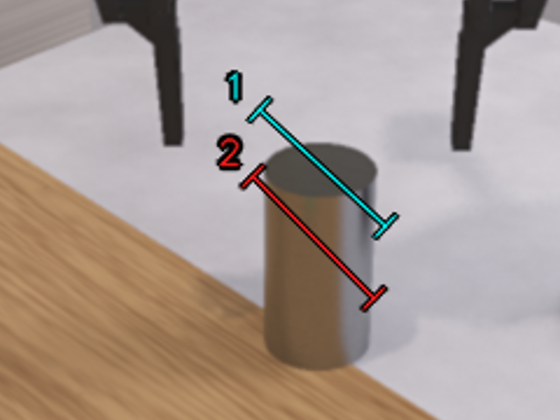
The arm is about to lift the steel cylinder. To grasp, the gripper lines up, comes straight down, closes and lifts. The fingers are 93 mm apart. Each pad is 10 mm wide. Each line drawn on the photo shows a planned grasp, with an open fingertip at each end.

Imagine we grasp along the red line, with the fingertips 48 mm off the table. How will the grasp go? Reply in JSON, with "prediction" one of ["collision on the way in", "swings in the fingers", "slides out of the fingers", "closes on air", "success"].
{"prediction": "success"}
